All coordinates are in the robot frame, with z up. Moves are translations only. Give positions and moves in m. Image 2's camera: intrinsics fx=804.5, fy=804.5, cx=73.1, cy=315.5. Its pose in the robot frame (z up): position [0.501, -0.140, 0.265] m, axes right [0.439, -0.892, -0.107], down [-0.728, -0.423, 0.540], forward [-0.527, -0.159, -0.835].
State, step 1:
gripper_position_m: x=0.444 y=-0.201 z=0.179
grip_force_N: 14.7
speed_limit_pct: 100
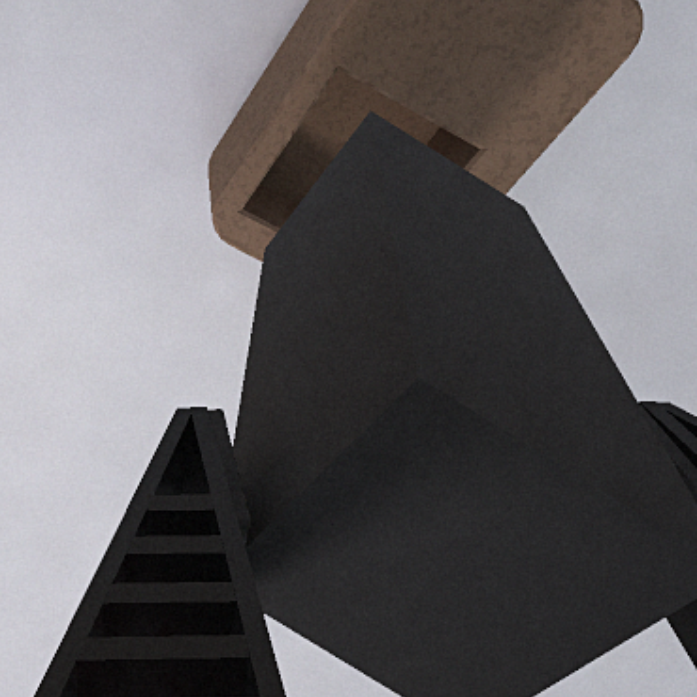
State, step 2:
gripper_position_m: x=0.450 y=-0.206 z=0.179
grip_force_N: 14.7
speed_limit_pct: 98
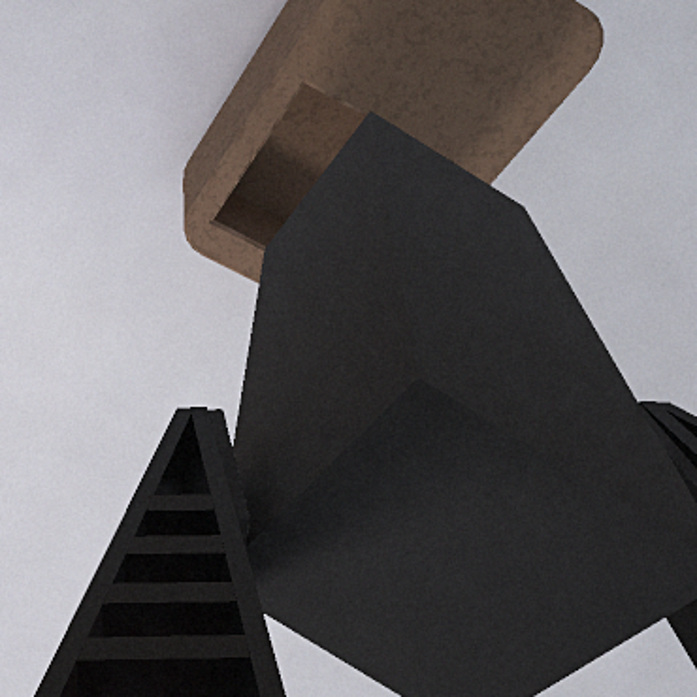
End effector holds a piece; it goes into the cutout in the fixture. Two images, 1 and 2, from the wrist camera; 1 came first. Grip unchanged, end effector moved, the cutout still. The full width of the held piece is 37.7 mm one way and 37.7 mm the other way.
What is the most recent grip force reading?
14.7 N
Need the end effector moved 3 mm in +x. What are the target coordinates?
x=0.453 y=-0.206 z=0.179
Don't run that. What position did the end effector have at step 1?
x=0.444 y=-0.201 z=0.179
